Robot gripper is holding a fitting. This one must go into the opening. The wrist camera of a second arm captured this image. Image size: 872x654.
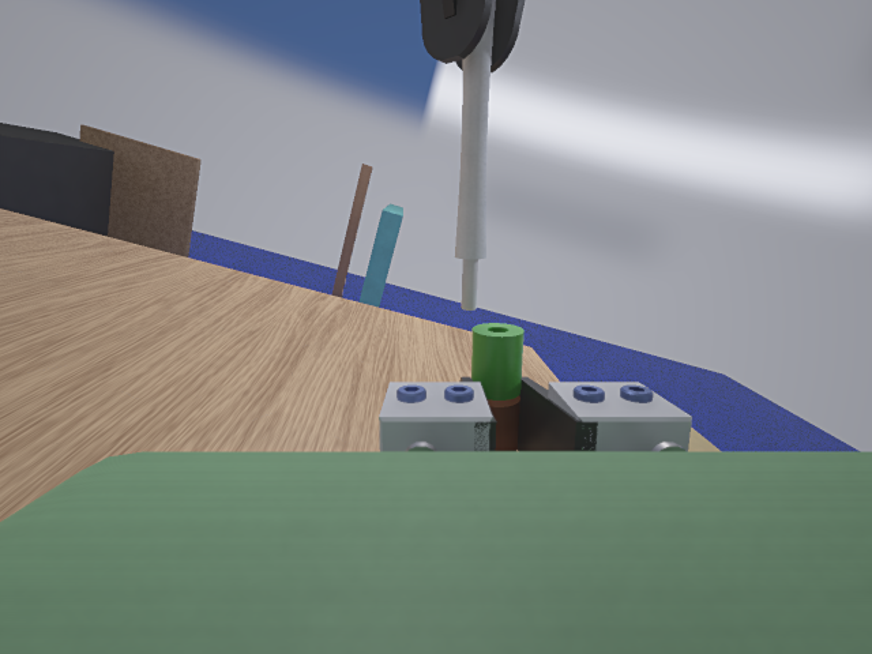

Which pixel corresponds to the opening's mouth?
[498, 329]
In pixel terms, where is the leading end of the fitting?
[468, 308]
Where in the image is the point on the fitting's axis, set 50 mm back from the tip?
[475, 107]
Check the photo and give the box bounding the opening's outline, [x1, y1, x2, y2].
[487, 326, 508, 332]
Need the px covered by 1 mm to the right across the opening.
4.3
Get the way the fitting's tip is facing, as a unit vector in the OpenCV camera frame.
[0.00, 0.95, 0.30]
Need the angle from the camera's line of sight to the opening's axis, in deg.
75°
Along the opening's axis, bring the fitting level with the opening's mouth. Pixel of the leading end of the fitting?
[468, 312]
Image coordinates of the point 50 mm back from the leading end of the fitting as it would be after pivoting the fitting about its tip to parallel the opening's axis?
[473, 110]
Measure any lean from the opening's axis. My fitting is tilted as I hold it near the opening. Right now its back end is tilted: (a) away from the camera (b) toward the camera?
b
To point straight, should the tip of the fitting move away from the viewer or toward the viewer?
toward
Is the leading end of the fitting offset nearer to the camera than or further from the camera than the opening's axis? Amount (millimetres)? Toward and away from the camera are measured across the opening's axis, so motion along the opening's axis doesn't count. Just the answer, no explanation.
further, 16.8 mm
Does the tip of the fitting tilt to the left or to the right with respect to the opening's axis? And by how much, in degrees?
left, 1°
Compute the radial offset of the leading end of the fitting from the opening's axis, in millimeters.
18.4 mm
